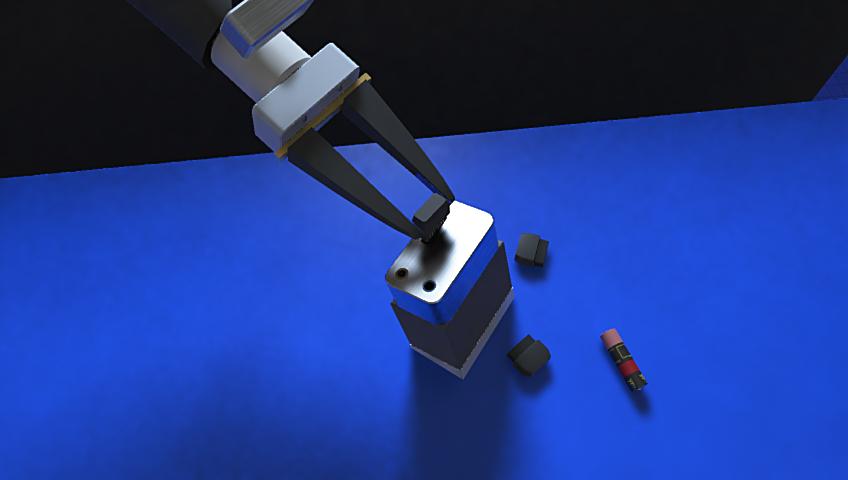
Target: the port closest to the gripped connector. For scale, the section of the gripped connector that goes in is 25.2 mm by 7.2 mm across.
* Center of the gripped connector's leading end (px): (433, 227)
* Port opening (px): (433, 230)
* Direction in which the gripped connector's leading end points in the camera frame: [0.11, 0.51, 0.85]
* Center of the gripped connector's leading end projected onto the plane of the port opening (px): (434, 231)
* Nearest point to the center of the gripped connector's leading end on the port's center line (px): (432, 226)
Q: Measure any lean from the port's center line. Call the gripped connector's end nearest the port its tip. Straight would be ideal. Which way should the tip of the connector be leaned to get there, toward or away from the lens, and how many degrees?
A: Toward the lens, 6.8°
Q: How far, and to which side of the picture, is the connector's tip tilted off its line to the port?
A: 4.3° to the left
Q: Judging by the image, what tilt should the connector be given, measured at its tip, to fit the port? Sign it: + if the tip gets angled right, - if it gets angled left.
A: 4.3°
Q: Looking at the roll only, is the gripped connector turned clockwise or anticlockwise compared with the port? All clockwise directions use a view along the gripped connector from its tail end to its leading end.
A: Clockwise
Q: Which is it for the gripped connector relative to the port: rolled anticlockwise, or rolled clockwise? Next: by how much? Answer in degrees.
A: Clockwise, 8.1°
